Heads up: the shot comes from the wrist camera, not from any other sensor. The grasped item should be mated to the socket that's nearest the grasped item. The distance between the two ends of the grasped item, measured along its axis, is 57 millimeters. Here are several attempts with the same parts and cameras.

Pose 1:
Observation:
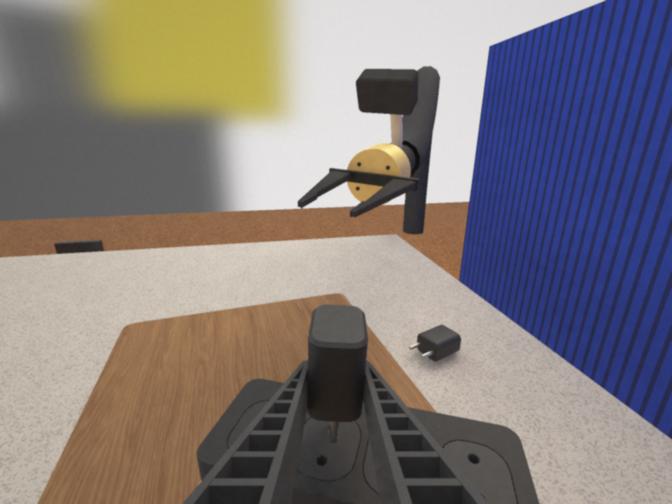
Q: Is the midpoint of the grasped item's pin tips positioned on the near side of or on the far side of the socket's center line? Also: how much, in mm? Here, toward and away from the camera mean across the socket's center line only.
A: 4.3 mm to the far side
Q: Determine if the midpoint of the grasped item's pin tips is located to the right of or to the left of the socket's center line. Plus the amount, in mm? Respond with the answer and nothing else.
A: 3.0 mm right
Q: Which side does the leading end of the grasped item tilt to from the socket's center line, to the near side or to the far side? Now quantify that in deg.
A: 0.3° to the far side
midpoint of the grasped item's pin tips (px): (333, 423)
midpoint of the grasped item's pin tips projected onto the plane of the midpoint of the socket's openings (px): (333, 435)

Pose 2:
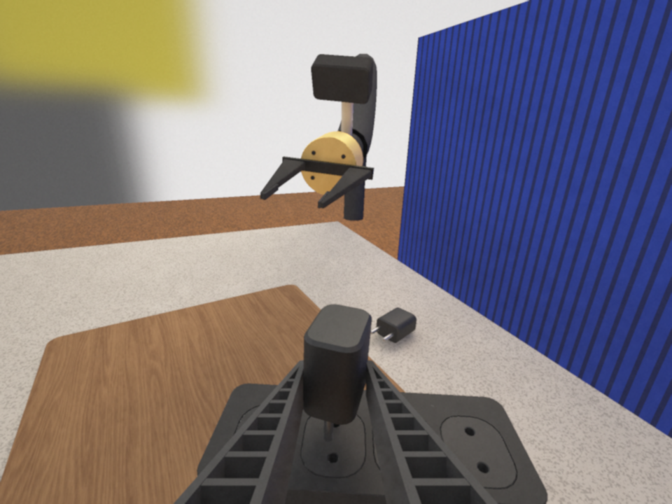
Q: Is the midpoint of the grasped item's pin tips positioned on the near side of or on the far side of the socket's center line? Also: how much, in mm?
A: 5.2 mm to the far side
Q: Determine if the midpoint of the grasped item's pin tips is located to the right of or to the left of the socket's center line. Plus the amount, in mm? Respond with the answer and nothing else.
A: 0.4 mm left
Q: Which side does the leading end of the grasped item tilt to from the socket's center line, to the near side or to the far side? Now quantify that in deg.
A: 0.1° to the near side
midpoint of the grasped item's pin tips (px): (333, 422)
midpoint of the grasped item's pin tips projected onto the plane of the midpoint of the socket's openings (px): (333, 430)
